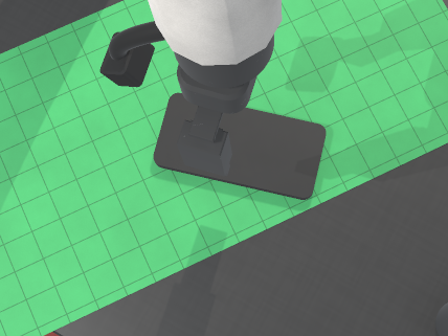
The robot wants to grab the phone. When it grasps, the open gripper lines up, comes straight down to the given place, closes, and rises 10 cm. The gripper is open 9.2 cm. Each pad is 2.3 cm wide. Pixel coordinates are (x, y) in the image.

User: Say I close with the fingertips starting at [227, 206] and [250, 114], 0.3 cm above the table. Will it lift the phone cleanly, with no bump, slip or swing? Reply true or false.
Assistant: false
